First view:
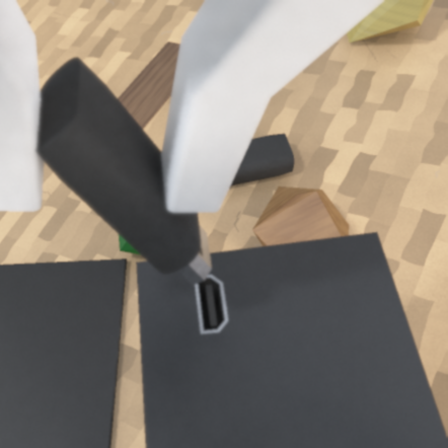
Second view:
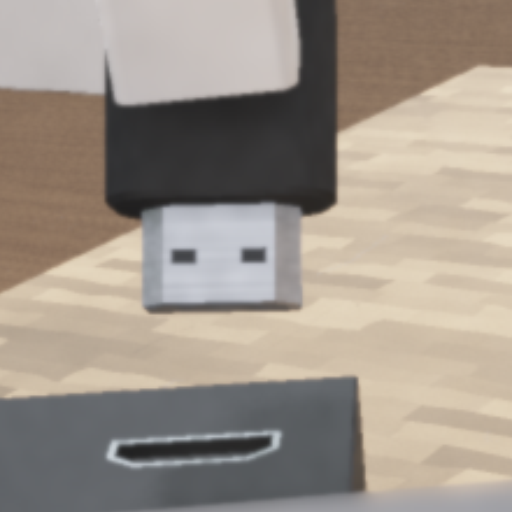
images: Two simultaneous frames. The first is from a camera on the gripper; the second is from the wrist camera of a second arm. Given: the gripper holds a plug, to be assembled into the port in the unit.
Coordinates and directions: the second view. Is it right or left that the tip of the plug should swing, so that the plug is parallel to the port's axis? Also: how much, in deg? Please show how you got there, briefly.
Tip at (221, 308)
10 mm back along its center line: (221, 196)
If it were straight, that would be at (210, 198)
The difference has a component of 12.1 px right
At about 11.42 px/mm, that's 12.1 / 11.42 = 1.1 mm
Its top leans asin(1.1 / 10) = 6° that way, so its tip points left
=> Right, 6°
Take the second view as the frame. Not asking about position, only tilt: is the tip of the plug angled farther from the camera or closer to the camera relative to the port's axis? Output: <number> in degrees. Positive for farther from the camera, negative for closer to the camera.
-28
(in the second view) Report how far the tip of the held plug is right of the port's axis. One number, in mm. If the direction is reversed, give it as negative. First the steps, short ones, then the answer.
Tip at (221, 308), port at (192, 450)
Gap along the axis ≈ 12.5 mm
Pushed straight in, it lands at (235, 439)
Its miss has a component of 43.2 px right
Scale that way ≈ 10.99 px/mm
Offset = 43.2 / 10.99 = 3.9 mm
=> 3.9
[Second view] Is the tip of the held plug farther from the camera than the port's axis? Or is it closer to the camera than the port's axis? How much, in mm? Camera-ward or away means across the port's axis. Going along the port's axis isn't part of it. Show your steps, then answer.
The second view: tip at (221, 308), port at (192, 450)
The first view: tip at (200, 255), port at (211, 302)
Let g be the gap along the axis, d the offset away from the second view's camera, and s the offset to the right in the second view
s ≈ 3.9 mm
In the second view it looks 12.1 mm out along the axis: 0.92 g + 0.38 d = 12.1
In the first view it looks -2.4 mm across the axis (right is positive): -0.97 d - 0.24 s = -2.4
Solving: g = 12.5 mm, d = 1.5 mm
=> Farther, 1.5 mm
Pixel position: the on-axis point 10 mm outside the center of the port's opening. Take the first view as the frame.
(211, 276)
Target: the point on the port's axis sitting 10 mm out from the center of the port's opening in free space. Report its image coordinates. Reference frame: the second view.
(180, 346)
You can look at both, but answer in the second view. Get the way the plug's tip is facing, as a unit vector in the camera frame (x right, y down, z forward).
[0.00, 1.00, -0.04]
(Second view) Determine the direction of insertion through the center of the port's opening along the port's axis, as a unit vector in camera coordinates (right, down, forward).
[0.10, 0.89, 0.44]
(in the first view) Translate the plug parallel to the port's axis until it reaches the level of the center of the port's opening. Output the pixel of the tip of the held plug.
(200, 290)
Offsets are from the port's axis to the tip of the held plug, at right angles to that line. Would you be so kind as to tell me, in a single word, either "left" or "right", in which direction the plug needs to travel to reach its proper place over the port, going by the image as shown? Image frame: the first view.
right
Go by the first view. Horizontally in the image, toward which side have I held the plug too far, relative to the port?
The left.
